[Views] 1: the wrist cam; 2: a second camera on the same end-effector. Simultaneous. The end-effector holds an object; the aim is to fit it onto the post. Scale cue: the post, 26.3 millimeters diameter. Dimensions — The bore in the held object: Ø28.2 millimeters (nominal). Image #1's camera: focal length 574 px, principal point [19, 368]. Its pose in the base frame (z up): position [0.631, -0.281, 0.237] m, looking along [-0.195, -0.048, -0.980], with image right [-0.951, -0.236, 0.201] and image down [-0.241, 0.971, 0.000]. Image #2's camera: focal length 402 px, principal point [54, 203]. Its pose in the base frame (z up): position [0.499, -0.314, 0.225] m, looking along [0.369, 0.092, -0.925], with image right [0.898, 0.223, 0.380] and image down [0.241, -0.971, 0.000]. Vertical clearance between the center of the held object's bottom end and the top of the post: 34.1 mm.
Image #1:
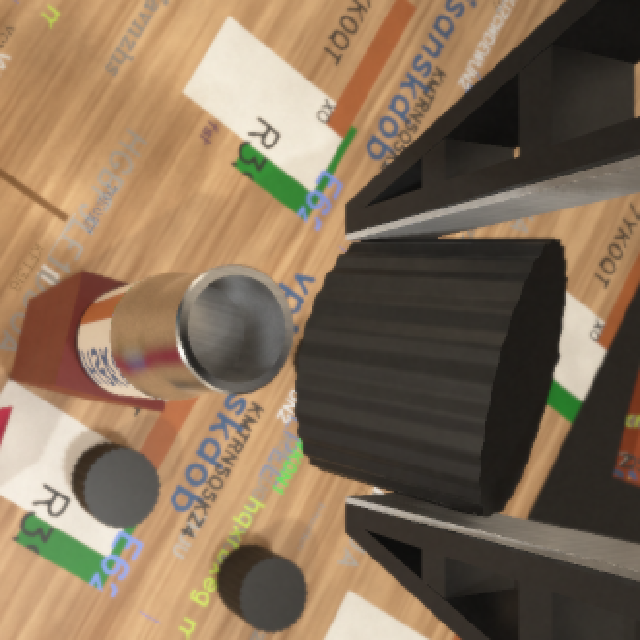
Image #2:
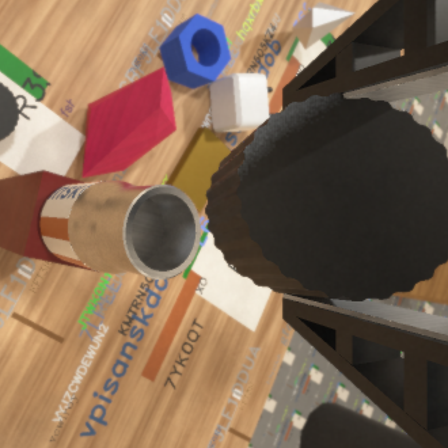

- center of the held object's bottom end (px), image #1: [352, 357]
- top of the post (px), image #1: [237, 329]
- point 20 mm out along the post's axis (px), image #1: [307, 320]
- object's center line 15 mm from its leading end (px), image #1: [485, 377]
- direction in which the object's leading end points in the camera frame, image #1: [-0.63, -0.17, 0.76]
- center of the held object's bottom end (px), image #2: [289, 211]
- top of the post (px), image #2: [164, 232]
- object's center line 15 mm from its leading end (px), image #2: [333, 197]
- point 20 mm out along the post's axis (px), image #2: [220, 238]
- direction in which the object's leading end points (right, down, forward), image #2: [0.10, 0.17, 0.98]
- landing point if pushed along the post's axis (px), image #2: [176, 209]
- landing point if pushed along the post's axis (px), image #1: [219, 360]
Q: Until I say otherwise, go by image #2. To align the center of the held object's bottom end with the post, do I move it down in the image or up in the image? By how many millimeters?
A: down, 6.6 mm
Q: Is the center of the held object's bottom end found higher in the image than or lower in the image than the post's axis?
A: higher
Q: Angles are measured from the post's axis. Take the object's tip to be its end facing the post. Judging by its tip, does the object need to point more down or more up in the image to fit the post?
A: up
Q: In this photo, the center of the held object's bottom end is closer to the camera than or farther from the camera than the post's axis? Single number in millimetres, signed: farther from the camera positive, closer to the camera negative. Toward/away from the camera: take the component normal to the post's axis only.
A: 3.5
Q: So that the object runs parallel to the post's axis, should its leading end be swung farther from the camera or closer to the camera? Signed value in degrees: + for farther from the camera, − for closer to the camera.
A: -29
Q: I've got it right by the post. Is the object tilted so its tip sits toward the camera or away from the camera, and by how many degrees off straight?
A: Tip away from the camera, 29°
